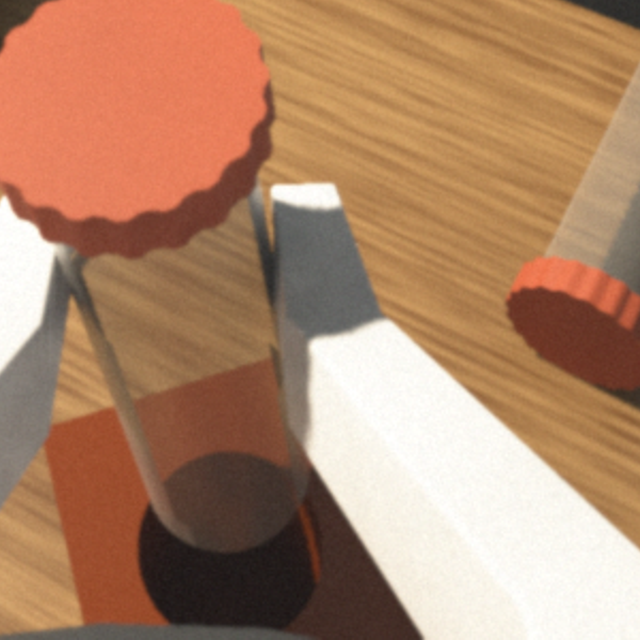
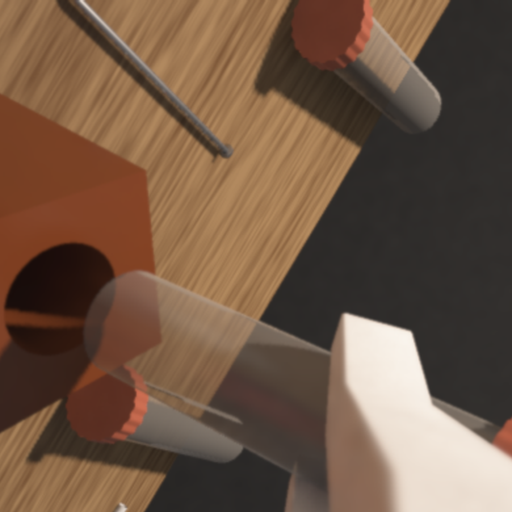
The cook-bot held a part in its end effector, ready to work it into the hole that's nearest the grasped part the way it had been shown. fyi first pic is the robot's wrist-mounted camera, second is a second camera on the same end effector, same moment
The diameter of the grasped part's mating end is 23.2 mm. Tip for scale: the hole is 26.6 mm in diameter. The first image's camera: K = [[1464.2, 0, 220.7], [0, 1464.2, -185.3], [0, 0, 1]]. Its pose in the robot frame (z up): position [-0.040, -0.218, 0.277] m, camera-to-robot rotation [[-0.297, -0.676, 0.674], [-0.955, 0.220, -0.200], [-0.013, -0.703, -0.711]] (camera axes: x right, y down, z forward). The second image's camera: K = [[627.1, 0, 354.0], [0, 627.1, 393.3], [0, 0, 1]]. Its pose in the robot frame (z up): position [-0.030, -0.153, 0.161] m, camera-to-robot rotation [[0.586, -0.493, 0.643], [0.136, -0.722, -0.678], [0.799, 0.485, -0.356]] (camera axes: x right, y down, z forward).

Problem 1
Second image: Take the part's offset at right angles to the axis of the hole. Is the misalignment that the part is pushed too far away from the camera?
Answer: Yes
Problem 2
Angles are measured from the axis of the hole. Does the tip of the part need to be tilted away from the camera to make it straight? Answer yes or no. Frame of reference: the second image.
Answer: no
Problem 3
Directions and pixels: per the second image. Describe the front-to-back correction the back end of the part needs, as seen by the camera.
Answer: Leaning away from the camera
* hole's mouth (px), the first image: (229, 545)
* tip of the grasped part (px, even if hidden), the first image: (228, 467)
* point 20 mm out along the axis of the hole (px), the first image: (228, 493)
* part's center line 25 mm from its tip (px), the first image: (206, 388)
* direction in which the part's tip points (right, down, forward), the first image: [0.12, 0.72, 0.69]
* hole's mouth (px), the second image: (64, 300)
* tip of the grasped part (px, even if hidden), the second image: (126, 321)
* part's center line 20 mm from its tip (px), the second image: (195, 355)
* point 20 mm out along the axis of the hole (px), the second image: (126, 343)
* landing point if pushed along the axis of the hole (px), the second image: (89, 296)
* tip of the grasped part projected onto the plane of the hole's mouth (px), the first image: (229, 500)
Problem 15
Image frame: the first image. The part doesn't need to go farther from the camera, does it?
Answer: No, it doesn't.
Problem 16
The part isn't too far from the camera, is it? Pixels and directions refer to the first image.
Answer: Yes, it is.
